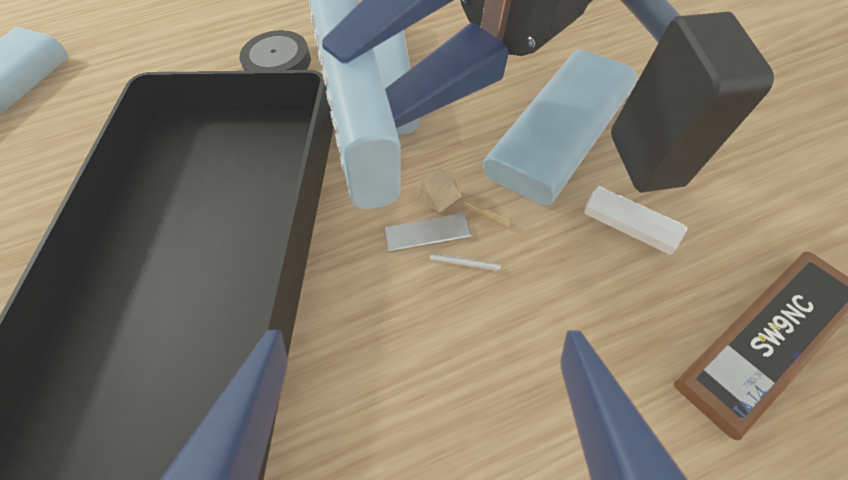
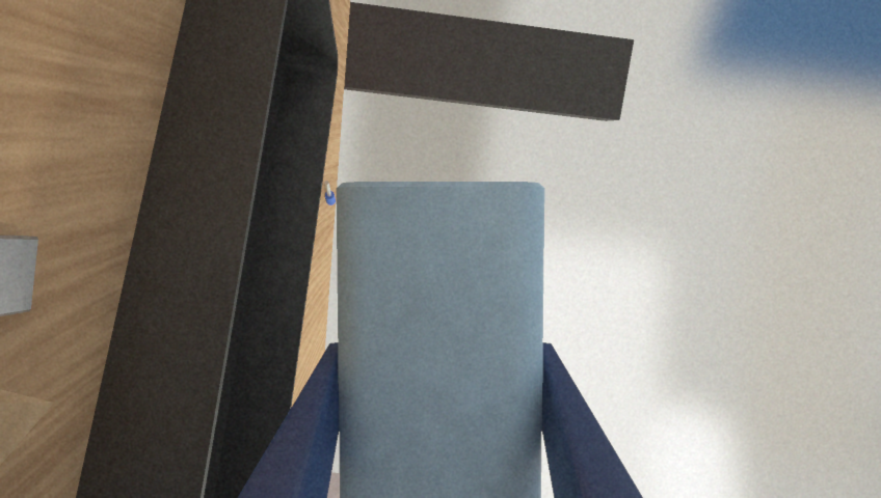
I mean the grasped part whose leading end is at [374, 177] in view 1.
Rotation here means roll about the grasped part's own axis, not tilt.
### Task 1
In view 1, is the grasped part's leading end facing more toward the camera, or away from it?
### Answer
toward
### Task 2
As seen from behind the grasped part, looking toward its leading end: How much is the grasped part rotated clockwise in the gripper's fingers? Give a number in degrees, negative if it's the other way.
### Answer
0
